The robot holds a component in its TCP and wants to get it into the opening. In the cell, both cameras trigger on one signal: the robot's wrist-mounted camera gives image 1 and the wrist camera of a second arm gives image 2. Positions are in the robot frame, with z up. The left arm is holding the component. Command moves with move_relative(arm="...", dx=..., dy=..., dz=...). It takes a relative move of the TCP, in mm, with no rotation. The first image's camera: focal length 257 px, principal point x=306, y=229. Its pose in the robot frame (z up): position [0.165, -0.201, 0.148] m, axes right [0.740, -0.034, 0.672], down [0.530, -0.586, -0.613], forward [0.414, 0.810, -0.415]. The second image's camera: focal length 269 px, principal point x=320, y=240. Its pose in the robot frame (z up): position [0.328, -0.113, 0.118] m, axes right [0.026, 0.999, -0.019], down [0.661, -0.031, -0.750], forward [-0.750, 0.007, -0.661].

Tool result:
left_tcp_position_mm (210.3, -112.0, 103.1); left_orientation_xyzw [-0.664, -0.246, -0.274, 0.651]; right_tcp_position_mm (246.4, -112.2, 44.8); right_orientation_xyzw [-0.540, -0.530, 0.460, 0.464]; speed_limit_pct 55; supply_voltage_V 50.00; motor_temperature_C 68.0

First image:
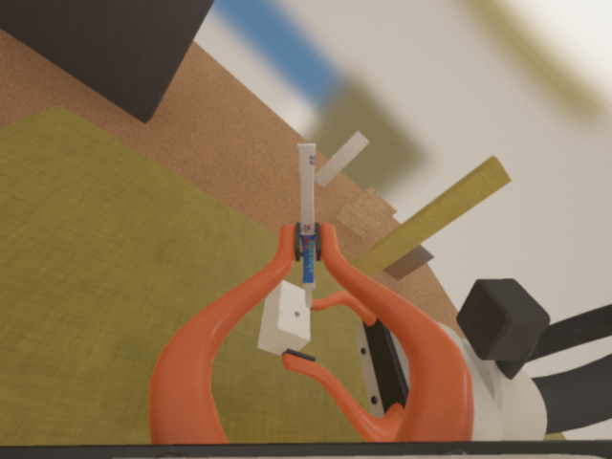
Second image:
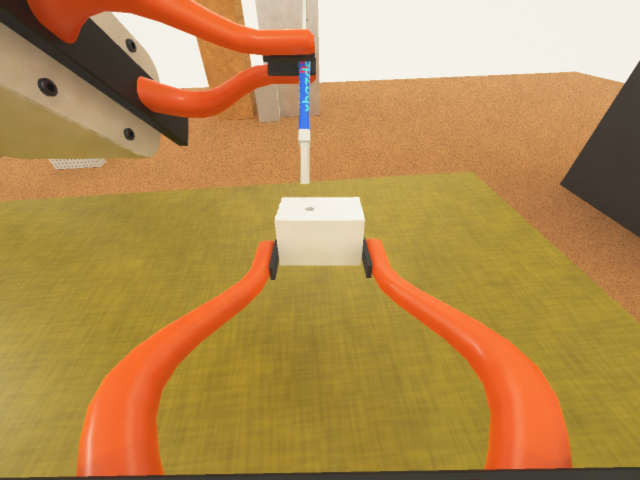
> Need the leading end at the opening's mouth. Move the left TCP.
move_relative(arm="left", dx=1.3, dy=1.4, dz=-10.5)

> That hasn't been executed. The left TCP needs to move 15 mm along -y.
move_relative(arm="left", dx=0.0, dy=-15.0, dz=0.0)
